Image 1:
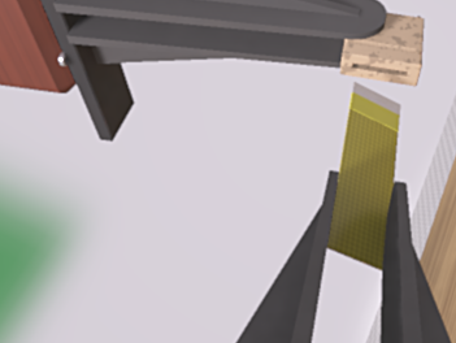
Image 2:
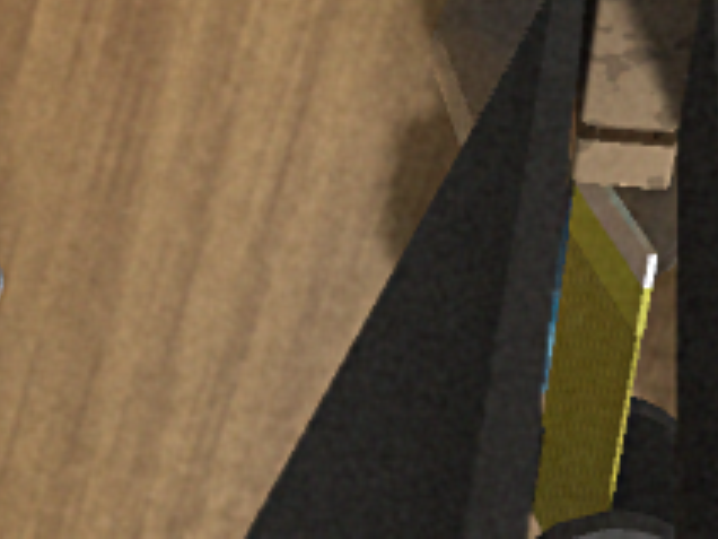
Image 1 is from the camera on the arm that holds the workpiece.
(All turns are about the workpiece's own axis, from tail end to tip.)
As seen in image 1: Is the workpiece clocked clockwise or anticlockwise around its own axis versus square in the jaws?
clockwise

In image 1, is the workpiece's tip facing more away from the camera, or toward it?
away

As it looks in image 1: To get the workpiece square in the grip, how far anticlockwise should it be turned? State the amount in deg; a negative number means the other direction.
+24

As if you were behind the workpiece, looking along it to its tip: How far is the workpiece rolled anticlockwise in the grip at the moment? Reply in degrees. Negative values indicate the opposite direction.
-24
